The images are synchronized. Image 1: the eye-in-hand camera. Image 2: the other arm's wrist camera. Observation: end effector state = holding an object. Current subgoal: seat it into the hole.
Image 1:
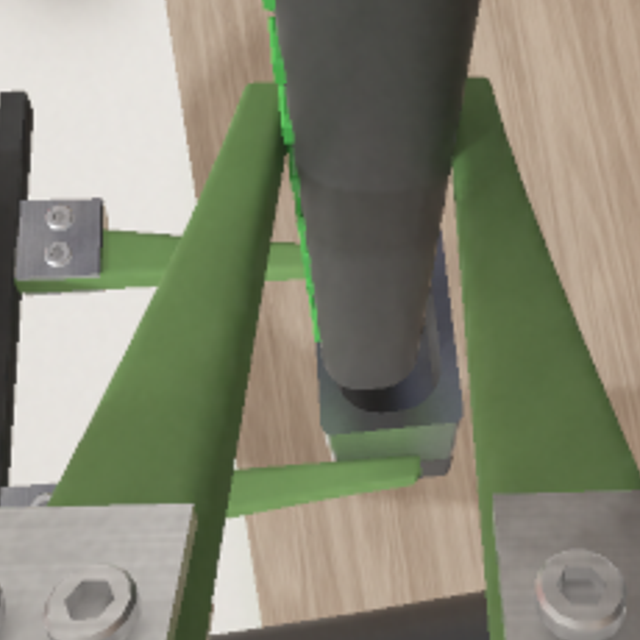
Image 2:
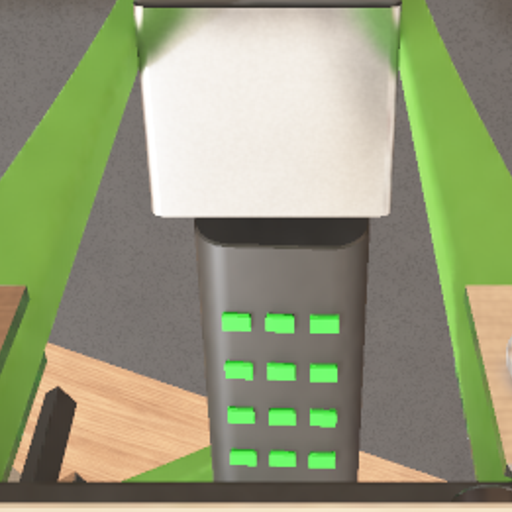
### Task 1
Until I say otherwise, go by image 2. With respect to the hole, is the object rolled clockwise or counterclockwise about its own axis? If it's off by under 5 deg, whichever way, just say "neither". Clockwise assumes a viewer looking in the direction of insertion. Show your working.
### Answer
Across its tip, its midline runs from x=198, y=211 to x=367, y=215
Matched to the hole, that would run from x=197, y=213 to x=367, y=213
So it's rolled about 2° counterclockwise
Answer: neither
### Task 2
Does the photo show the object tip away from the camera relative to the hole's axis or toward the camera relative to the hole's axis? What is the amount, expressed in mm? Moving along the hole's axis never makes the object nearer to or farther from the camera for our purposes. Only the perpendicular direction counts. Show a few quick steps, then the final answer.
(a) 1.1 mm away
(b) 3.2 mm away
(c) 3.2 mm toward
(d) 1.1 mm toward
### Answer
Image 2: tip at x=282, y=213, hole at x=274, y=171
Image 1: tip at x=364, y=303, hole at x=383, y=320
Let g be the gap along the axis, d the offset away from image 2's camera, and s the offset to the right in image 2
s ≈ 1.4 mm
In image 2 it looks 7.4 mm out along the axis: 0.83 g - 0.56 d = 7.4
In image 1 it looks -3.2 mm across the axis (right is positive): 1.0 d + 0.01 s = -3.2
Solving: g = 6.7 mm, d = -3.2 mm
Answer: c
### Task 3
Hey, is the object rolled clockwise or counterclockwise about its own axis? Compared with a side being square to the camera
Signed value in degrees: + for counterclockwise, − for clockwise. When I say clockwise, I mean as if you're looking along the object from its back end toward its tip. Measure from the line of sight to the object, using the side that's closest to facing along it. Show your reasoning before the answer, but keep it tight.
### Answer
Across its tip, its midline runs from x=198, y=211 to x=367, y=215
Square to the camera, that would run from x=197, y=215 to x=367, y=211
So it's rolled about 4° counterclockwise
Answer: +4
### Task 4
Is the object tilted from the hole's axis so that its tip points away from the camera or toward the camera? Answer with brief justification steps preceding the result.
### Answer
Tip at x=282, y=213
50 mm back along its center line: x=285, y=408
If it were straight, that would be at x=285, y=415
The difference has a component of 7.0 px away from the camera
At about 4.27 px/mm, that's 7.0 / 4.27 = 1.6 mm
Its back end leans asin(1.6 / 50) = 2° that way, so its tip points toward the camera
Answer: Toward
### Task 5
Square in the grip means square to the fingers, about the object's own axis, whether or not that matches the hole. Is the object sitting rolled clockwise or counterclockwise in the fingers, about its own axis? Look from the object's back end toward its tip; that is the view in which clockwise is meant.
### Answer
Counterclockwise
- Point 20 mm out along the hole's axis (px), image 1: x=381, y=285
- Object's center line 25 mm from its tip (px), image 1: x=364, y=254
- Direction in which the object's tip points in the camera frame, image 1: [-0.05, 0.45, 0.89]
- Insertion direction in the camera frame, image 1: [-0.01, 0.44, 0.90]
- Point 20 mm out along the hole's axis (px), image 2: x=275, y=260
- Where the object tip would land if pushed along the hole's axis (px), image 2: x=282, y=181
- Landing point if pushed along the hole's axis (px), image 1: x=365, y=314
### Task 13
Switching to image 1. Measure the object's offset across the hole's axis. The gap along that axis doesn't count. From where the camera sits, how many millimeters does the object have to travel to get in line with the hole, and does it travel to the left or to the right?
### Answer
3.2 mm, to the right
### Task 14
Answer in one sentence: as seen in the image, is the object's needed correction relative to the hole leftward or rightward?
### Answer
Its needed correction is rightward.
